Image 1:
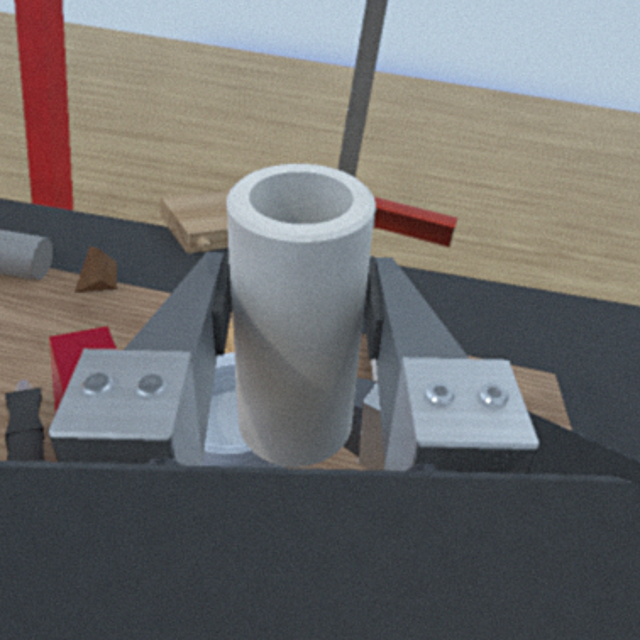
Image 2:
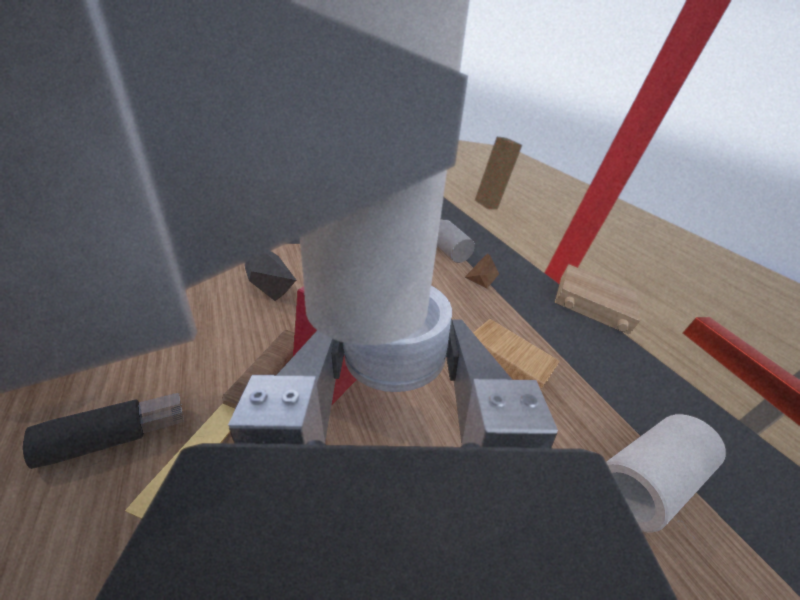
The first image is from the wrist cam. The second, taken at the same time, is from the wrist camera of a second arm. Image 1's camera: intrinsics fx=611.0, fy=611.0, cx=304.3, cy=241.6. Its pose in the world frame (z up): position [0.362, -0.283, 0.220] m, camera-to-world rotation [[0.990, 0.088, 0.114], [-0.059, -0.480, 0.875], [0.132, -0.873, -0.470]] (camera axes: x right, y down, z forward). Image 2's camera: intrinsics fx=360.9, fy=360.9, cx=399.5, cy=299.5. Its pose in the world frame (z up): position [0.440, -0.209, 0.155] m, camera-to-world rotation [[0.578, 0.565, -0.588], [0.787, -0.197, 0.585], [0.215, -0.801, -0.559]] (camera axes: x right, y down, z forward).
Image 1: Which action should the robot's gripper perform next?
Tilt the grasped tube's rear end 3° nearer to the camera, pivoting on its tip. Shift the grasped tube 18.1 mm to the left and 23.5 mm further from the camera. Then push it straight in.

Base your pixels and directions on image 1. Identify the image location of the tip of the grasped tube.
(295, 417)

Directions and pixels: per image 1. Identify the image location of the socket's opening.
(232, 398)

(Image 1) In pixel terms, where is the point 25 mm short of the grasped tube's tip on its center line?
(296, 350)

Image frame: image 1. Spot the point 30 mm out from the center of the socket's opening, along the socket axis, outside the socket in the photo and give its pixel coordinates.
(227, 332)

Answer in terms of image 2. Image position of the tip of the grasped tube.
(367, 305)

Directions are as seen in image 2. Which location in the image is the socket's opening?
(396, 306)

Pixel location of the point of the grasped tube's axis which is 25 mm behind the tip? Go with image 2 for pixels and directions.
(370, 211)

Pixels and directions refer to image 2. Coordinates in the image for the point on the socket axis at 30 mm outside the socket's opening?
(397, 227)

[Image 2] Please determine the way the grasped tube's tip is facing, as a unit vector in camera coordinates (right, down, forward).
[-0.07, 0.83, 0.55]

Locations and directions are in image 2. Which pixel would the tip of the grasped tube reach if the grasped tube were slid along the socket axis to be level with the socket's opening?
(369, 364)

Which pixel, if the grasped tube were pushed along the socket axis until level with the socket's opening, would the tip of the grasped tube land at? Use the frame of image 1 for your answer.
(293, 461)

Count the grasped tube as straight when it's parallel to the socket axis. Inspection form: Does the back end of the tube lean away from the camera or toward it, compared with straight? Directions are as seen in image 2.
The back end leans 2° away from the camera.

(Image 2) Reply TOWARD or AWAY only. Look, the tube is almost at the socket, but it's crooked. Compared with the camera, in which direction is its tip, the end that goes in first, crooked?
TOWARD

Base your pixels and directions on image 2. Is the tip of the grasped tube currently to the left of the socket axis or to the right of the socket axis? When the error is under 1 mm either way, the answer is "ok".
left
